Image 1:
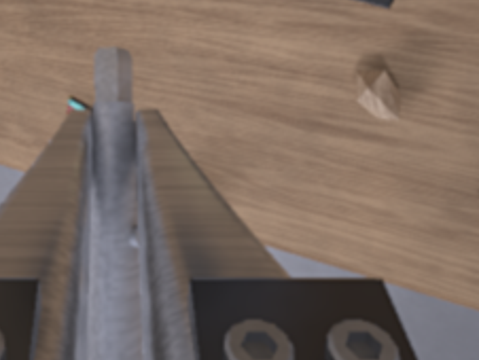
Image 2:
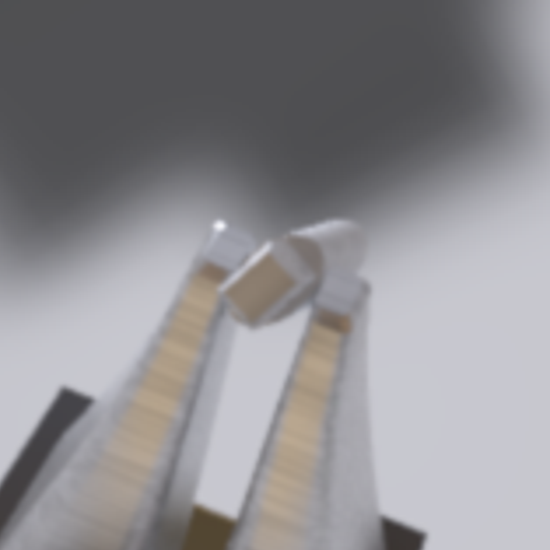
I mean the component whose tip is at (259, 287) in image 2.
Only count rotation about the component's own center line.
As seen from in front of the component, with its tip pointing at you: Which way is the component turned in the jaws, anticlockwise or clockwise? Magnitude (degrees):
Clockwise, 27°
